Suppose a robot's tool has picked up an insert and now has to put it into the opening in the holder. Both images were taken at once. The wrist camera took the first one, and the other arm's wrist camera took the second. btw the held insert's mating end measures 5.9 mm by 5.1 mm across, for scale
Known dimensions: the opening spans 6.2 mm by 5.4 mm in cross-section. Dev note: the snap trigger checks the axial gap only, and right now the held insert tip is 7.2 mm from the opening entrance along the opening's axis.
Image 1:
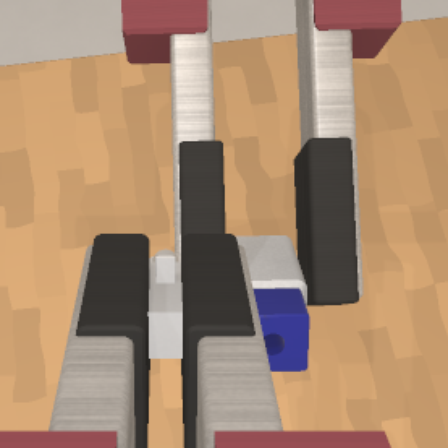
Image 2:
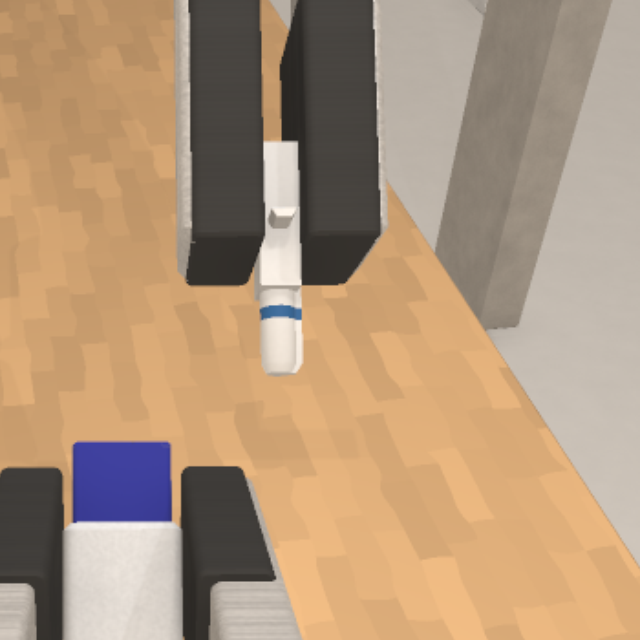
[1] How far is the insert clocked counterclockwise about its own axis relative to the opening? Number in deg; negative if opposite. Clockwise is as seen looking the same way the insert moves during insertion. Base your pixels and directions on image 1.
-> -1
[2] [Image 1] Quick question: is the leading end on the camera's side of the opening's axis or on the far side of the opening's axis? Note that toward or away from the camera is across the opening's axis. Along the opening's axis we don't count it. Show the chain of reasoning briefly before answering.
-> Image 1: leading end at (165, 258), opening at (272, 344)
Image 2: leading end at (279, 374), opening at (121, 447)
Let g be the gap along the axis, d the offset away from image 1's camera, and s the offset to the right in image 1
s ≈ -19.9 mm
In image 1 it looks -21.1 mm out along the axis: 0.5 g + 0.86 d + 0.08 s = -21.1
In image 2 it looks 10.5 mm out along the axis: 0.99 g - 0.14 d + 0.02 s = 10.5
Solving: g = 7.2 mm, d = -26.9 mm
=> camera's side
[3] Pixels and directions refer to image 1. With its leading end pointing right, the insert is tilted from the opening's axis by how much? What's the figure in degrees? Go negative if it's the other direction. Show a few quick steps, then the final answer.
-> Leading end at (165, 258)
30 mm back along its center line: (165, 326)
If it were straight, that would be at (165, 330)
The difference has a component of 0.2 px right
At about 5.82 px/mm, that's 0.2 / 5.82 = 0.0 mm
Its back end leans asin(0.0 / 30) = 0° that way
=> 0
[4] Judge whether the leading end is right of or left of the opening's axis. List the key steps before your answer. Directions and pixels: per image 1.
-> Leading end at (165, 258), opening at (272, 344)
Gap along the axis ≈ 7.2 mm
Pushed straight in, it lands at (165, 244)
Its miss has a component of 93.4 px left
Scale that way ≈ 4.68 px/mm
Offset = 93.4 / 4.68 = 20.0 mm
=> left
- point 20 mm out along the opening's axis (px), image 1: (283, 394)
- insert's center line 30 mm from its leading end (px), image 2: (274, 174)
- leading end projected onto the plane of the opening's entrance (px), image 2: (280, 422)
